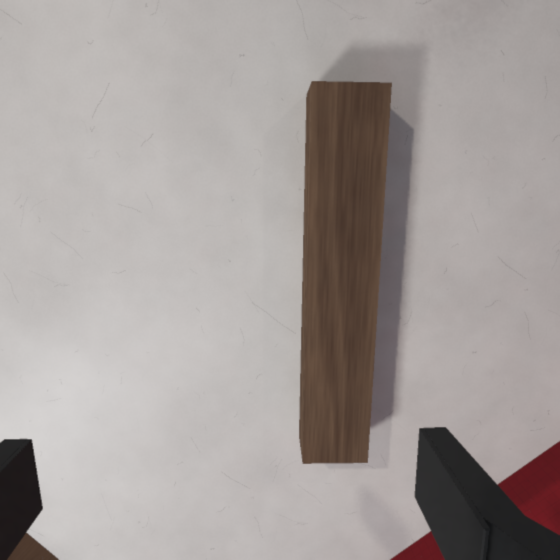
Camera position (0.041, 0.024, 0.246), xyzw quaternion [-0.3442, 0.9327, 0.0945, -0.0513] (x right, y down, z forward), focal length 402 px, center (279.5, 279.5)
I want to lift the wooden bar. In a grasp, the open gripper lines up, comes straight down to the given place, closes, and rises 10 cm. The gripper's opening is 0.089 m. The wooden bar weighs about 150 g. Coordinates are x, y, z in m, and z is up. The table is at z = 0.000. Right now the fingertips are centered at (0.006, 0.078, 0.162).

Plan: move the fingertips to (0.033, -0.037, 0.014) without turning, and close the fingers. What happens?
It's held firmly, and lifts cleanly.
